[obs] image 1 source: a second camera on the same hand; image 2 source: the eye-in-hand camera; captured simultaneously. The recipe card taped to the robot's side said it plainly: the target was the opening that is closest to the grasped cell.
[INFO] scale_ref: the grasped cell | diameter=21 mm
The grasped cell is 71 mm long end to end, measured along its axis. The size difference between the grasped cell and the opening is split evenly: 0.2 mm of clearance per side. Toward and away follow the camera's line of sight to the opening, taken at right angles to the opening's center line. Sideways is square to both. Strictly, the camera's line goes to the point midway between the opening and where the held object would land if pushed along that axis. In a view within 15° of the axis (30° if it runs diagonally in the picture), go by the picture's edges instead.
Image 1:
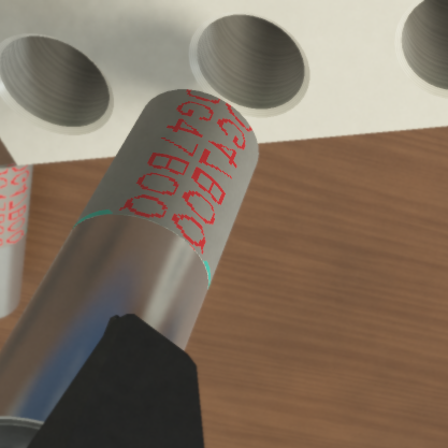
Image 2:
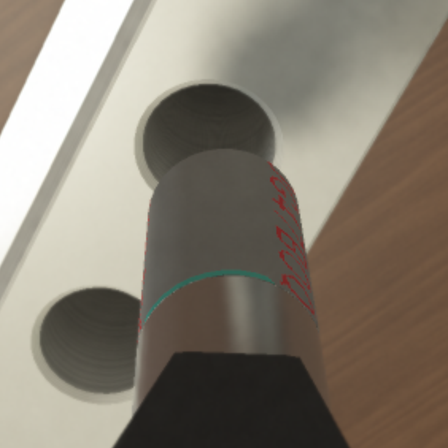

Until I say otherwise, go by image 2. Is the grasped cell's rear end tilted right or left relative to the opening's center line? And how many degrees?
Right, 3°
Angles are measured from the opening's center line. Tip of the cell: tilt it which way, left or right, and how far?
3° to the right
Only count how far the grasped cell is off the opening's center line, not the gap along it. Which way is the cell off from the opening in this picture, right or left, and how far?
Right, 3.0 mm
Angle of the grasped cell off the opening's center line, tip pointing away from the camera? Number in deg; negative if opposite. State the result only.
1
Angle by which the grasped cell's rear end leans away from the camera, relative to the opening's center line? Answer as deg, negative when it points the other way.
-1
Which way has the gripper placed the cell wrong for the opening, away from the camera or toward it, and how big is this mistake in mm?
Toward the camera, 2.5 mm.
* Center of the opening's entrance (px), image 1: (249,67)
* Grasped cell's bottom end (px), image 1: (200,140)
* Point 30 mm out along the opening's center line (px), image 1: (218,158)
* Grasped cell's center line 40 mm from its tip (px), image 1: (123,297)
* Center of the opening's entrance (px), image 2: (208,148)
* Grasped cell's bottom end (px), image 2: (223,216)
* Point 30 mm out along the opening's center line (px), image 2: (199,243)
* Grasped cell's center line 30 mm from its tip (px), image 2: (228,337)
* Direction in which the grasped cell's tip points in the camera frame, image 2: [-0.03, -0.33, 0.94]
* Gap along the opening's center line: 26.5 mm
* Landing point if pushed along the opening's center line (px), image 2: (229,135)
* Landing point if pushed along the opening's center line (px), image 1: (230,60)
